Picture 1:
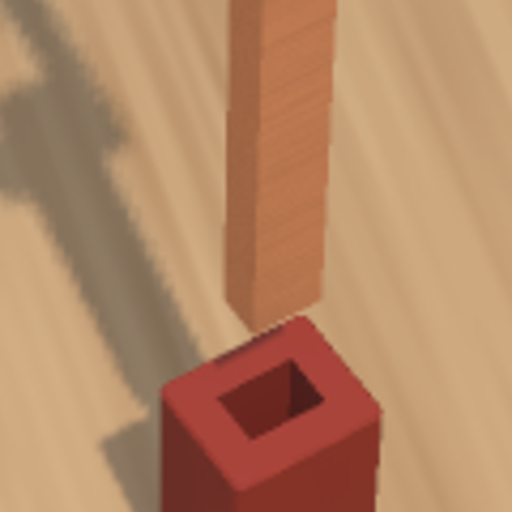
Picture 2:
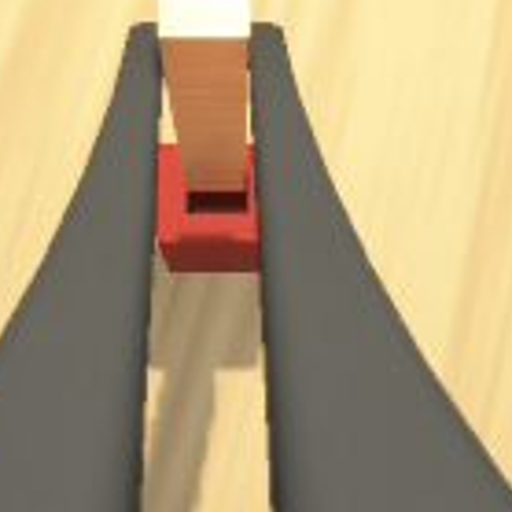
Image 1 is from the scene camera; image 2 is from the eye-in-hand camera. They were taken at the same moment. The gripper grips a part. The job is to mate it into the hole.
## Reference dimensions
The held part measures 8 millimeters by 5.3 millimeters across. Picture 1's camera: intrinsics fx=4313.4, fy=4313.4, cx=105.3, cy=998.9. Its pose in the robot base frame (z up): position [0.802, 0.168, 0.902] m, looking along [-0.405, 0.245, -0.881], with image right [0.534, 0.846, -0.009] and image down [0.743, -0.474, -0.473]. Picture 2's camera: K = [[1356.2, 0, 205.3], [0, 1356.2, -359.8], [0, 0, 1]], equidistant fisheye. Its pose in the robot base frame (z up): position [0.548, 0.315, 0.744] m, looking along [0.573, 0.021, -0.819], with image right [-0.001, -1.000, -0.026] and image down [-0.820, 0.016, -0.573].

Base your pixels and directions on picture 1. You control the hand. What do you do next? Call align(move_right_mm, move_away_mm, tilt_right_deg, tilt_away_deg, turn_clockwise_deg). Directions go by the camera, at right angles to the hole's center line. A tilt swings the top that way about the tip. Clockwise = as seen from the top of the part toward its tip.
align(0.3, -0.4, 0, 0, 0)
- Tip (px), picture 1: [272, 299]
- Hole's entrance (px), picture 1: [271, 399]
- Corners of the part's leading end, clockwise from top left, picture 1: [223, 299], [291, 263], [321, 300], [253, 336]
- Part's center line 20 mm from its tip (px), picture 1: [277, 168]
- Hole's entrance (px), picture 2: [217, 192]
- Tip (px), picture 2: [215, 172]
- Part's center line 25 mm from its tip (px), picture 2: [211, 127]
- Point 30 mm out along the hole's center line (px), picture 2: [213, 145]
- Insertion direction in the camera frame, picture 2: [0.03, 0.57, 0.82]
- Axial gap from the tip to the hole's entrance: 15.9 mm
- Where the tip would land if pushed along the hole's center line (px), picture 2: [217, 195]
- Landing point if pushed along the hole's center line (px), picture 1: [268, 396]
